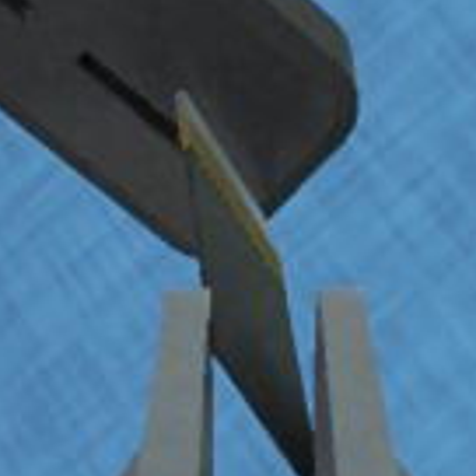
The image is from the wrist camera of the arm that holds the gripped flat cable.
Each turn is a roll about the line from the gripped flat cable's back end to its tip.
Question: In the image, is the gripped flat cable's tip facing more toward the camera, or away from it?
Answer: Away

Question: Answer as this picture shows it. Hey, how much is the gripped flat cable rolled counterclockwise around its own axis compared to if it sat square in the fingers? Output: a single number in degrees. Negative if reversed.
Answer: +28.3

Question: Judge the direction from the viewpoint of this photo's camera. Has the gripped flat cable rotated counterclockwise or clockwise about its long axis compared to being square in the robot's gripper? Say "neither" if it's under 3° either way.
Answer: Counterclockwise
